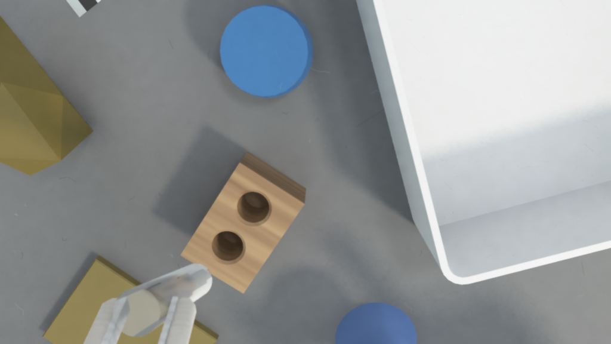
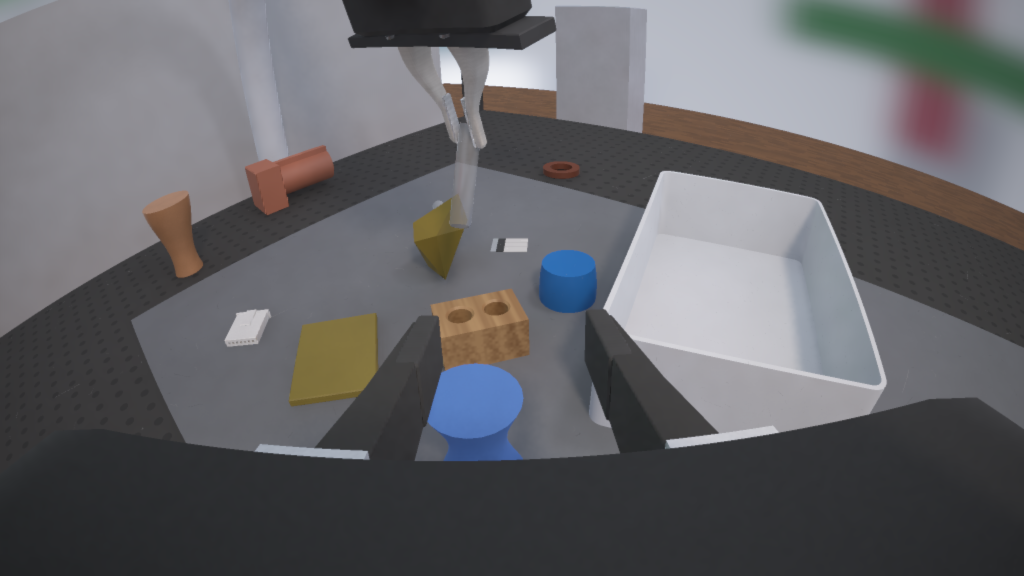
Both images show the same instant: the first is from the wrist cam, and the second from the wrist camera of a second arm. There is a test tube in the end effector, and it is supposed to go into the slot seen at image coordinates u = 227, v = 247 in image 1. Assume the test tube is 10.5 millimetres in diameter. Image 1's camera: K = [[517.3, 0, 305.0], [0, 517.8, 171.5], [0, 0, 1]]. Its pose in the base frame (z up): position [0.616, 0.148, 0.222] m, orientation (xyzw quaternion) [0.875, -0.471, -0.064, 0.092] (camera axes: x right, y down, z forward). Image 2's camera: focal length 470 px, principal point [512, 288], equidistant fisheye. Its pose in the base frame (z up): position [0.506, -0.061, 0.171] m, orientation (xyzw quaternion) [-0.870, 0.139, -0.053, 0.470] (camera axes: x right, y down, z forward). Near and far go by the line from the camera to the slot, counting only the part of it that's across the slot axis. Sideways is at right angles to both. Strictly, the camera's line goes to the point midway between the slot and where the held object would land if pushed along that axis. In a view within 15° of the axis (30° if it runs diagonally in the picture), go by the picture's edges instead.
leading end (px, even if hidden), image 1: [196, 279]
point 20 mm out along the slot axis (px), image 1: [217, 266]
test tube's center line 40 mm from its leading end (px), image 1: [151, 304]
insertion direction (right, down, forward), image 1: [0.03, -0.22, 0.97]
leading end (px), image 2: [460, 226]
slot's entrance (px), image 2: [459, 314]
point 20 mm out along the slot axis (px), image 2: [455, 282]
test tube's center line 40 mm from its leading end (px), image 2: [468, 143]
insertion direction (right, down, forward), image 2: [0.04, 0.83, 0.55]
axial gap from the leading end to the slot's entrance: 48 mm
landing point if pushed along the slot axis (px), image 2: [468, 306]
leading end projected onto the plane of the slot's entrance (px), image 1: [223, 229]
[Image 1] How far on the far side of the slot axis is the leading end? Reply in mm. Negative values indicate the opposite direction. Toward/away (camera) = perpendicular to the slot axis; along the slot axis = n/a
-6
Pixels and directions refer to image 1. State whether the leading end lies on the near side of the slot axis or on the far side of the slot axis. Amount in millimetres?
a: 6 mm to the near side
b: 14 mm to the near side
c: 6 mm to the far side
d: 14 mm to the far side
a
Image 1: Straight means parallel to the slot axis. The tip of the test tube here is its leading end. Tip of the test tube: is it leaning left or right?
Right.
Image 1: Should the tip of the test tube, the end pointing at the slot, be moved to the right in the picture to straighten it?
No
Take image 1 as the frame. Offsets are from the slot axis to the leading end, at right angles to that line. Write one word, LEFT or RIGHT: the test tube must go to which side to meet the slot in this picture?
RIGHT
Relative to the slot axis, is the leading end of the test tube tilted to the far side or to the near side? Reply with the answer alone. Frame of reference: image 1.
far side
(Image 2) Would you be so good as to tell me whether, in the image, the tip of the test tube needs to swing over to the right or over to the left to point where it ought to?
It needs to swing 11° over to the right.
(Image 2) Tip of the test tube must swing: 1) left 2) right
2
